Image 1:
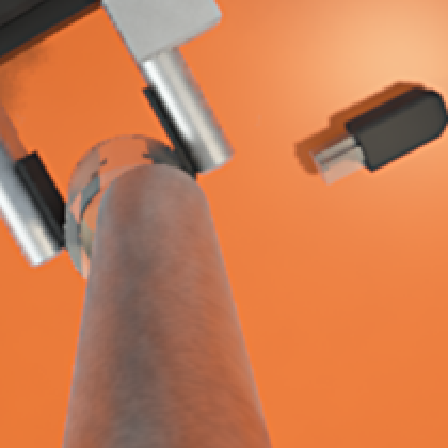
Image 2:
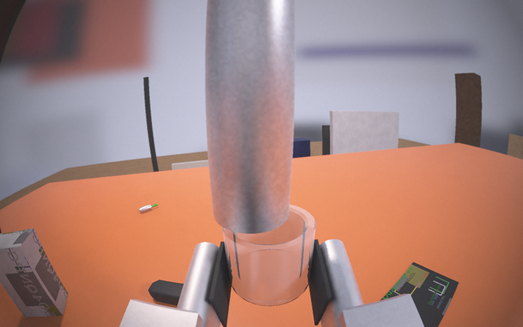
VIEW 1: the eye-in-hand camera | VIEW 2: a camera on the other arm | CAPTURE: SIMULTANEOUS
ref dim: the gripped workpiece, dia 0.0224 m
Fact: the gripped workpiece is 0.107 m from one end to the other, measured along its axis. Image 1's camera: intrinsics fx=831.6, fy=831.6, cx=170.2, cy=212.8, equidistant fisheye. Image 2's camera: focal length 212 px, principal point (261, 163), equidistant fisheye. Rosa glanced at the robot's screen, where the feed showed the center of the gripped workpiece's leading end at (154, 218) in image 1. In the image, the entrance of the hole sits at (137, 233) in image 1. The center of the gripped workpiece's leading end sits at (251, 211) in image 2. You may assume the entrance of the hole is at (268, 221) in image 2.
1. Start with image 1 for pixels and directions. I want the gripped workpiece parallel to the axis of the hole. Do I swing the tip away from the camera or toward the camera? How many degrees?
3 deg toward
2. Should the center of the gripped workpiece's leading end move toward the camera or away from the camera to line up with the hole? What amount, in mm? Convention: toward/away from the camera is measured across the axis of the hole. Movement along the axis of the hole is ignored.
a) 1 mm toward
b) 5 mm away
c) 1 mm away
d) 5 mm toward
b
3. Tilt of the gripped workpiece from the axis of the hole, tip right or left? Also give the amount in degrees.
3 deg right
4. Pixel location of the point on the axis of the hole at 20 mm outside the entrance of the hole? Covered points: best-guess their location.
(144, 273)
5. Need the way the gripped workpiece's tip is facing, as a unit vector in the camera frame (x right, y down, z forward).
[-0.03, -0.31, 0.95]
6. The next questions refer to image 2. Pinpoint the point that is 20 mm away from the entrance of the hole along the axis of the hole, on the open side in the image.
(267, 160)
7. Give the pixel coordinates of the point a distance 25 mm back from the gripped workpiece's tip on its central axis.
(250, 126)
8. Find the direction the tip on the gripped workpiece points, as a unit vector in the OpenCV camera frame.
[-0.01, 0.95, 0.31]
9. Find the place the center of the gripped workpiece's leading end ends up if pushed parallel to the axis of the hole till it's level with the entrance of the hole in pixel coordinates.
(252, 227)
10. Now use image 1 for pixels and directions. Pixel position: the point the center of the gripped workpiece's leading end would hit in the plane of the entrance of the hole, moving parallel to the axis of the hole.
(152, 209)
